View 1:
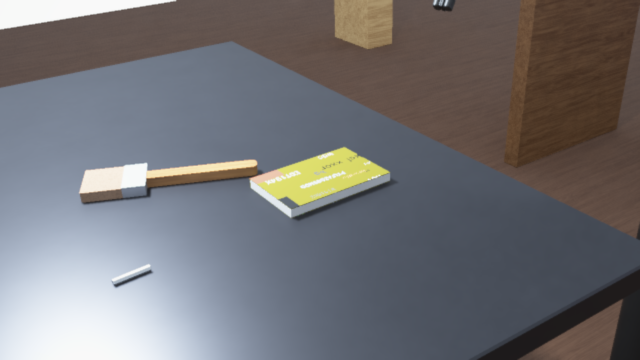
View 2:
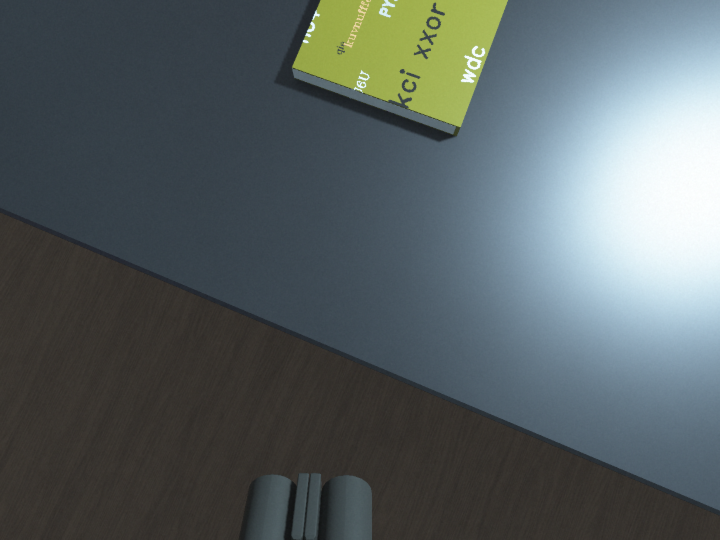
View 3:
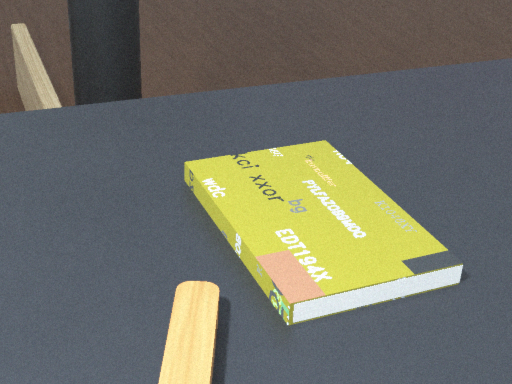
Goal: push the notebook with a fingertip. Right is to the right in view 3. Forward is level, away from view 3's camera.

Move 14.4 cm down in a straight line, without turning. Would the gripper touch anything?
No
